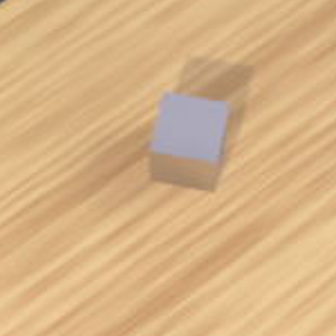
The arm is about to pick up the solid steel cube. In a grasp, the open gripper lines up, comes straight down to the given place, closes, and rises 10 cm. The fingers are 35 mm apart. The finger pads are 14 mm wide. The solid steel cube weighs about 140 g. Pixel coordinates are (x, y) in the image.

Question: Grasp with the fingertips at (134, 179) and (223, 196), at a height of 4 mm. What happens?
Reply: It's held firmly, and lifts cleanly.
